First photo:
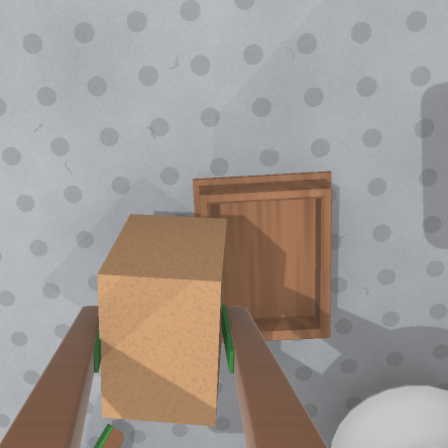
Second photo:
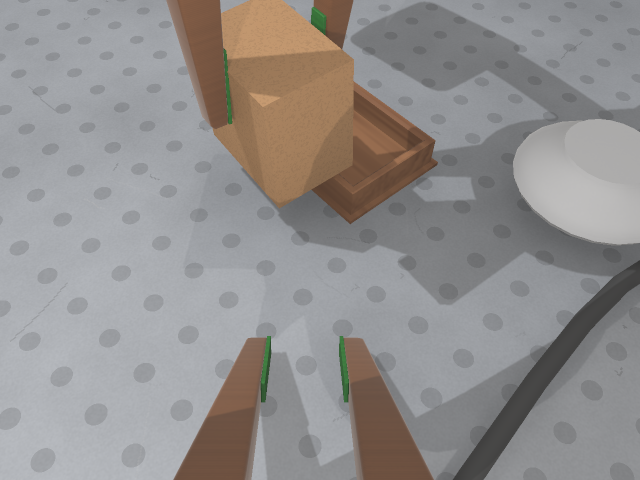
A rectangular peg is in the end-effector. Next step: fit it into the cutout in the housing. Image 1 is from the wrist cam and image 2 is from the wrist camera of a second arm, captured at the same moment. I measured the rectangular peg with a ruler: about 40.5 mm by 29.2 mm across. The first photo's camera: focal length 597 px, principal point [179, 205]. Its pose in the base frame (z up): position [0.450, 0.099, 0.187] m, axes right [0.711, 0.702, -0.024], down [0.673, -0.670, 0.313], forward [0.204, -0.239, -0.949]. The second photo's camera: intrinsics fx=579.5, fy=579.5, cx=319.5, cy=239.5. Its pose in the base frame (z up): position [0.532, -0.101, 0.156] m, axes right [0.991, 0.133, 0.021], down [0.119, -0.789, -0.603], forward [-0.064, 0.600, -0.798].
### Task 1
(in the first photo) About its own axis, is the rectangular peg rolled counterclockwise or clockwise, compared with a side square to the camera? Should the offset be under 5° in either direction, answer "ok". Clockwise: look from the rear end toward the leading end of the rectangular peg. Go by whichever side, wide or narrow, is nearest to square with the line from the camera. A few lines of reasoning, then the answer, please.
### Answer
Across its leading end, its midline runs from [131, 274] to [224, 280]
Square to the camera, that would run from [132, 265] to [222, 289]
So it's rolled about 12° counterclockwise
Answer: Counterclockwise
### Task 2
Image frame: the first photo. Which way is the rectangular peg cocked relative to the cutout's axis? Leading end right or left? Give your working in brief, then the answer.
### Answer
Leading end at [177, 277]
30 mm back along its center line: [165, 326]
If it were straight, that would be at [174, 326]
The difference has a component of 9.2 px left
At about 3.77 px/mm, that's 9.2 / 3.77 = 2.4 mm
Its rear end leans asin(2.4 / 30) = 5° that way, so its leading end points right
Answer: Right
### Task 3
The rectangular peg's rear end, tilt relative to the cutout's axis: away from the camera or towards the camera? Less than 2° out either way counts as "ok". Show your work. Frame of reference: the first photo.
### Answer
Leading end at [177, 277]
30 mm back along its center line: [165, 326]
If it were straight, that would be at [174, 326]
The difference has a component of 0.1 px towards the camera
At about 3.37 px/mm, that's 0.1 / 3.37 = 0.0 mm
Its rear end leans asin(0.0 / 30) = 0° that way
Answer: ok
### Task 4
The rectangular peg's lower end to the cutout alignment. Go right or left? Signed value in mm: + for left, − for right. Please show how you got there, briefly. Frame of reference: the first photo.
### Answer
Leading end at [177, 277], cutout at [267, 270]
Gap along the axis ≈ 4.9 mm
Pushed straight in, it lands at [177, 271]
Its miss has a component of 89.1 px left
Scale that way ≈ 3.14 px/mm
Offset = 89.1 / 3.14 = 28.4 mm
Answer: -28.4
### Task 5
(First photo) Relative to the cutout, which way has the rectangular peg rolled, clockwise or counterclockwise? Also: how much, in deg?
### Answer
Clockwise, 5°
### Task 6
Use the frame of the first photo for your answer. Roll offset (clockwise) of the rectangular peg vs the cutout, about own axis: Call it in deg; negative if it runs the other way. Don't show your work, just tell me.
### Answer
5
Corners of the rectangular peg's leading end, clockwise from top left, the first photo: [130, 214], [226, 218], [221, 337], [131, 331]
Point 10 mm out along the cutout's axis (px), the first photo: [271, 283]
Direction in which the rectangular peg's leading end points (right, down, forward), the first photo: [0.11, -0.32, 0.94]
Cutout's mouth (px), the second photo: [345, 126]
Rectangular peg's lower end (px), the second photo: [281, 149]
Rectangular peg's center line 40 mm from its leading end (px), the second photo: [268, 51]
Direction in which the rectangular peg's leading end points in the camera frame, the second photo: [0.04, 0.56, 0.83]
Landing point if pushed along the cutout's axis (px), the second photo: [282, 159]
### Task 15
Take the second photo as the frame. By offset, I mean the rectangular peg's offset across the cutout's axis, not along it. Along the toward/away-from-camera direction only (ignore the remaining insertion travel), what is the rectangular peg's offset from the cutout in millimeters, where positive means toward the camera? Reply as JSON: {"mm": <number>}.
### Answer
{"mm": 17.8}
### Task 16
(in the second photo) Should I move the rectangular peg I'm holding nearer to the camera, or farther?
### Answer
I should move it farther.
